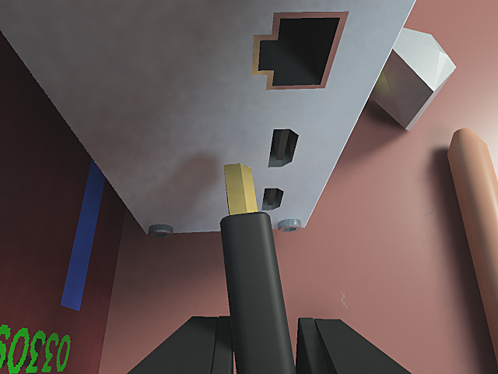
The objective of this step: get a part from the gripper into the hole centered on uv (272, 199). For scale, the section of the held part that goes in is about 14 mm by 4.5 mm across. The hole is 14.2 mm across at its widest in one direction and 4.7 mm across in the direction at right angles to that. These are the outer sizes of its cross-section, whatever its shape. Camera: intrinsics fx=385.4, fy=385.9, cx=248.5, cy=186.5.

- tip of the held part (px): [237, 180]
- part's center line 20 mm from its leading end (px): [253, 295]
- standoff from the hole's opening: 6.8 mm
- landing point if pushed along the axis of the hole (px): [236, 147]
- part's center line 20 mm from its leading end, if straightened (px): [243, 295]
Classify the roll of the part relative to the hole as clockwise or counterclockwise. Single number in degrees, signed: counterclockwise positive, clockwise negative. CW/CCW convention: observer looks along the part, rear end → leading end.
1
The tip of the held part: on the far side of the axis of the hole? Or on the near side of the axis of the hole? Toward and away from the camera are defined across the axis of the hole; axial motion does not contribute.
near side
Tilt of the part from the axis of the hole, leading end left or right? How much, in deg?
5° left
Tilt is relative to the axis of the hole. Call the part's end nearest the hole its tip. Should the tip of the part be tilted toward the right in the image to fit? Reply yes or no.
yes
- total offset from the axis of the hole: 27.6 mm
